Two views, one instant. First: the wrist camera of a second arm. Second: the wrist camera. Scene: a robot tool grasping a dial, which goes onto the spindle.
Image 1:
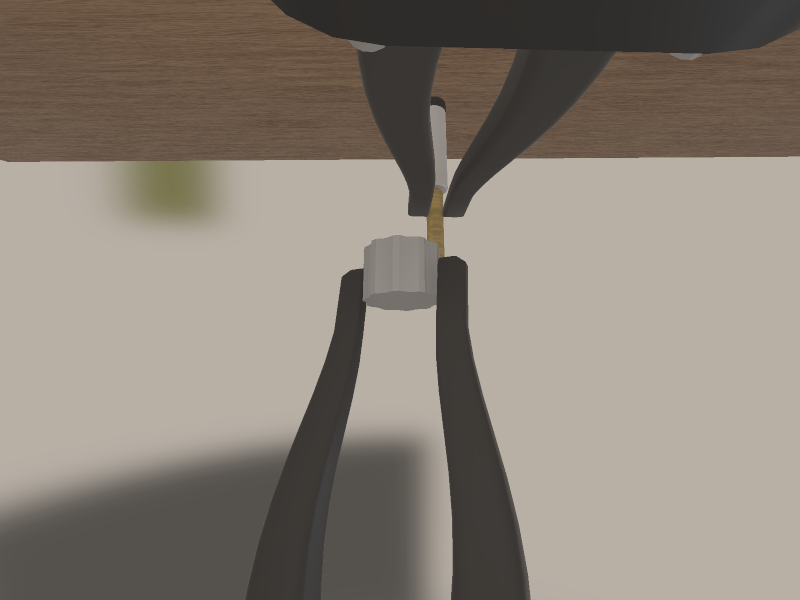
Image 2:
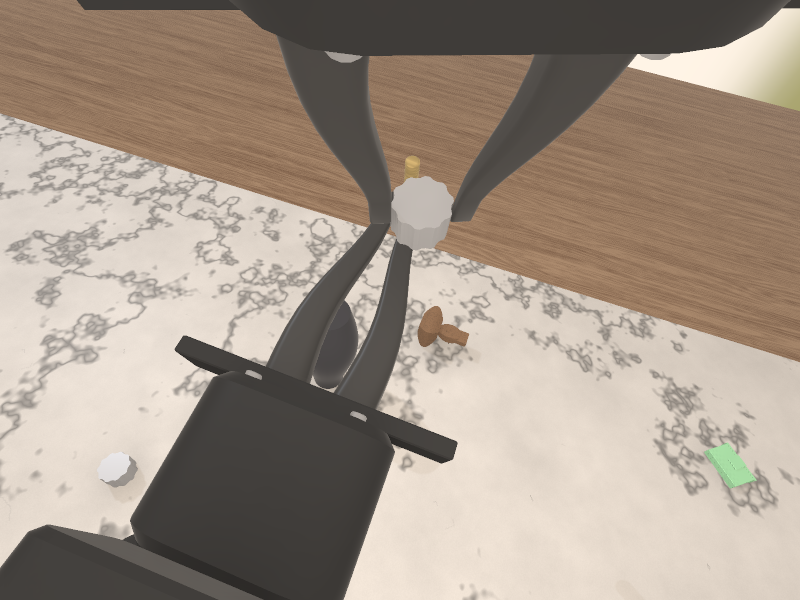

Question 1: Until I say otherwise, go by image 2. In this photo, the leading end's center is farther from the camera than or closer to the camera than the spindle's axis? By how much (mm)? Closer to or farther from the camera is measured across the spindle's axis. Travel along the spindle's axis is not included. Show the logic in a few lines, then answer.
Image 2: leading end at (419, 224), spindle at (412, 160)
Image 1: leading end at (402, 250), spindle at (436, 277)
Let g be the gap along the axis, d the offset away from image 2's camera, and s the offset to the right in image 2
s ≈ 5.0 mm
In image 2 it looks -21.7 mm out along the axis: 0.63 g + 0.77 d - 0.02 s = -21.7
In image 1 it looks -7.6 mm out along the axis: 0.95 g + 0.31 d + 0.04 s = -7.6
Solving: g = 1.3 mm, d = -29.1 mm
Answer: Closer, 29.1 mm
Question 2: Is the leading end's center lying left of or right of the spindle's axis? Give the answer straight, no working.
Right
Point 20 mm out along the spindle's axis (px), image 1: (437, 336)
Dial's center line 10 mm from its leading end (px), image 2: (421, 209)
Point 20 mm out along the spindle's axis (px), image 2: (416, 121)
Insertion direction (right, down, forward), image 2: [-0.03, 0.35, 0.94]
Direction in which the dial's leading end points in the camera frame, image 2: [-0.03, 0.35, 0.94]
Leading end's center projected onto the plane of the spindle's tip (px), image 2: (419, 226)
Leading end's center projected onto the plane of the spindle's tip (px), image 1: (402, 246)
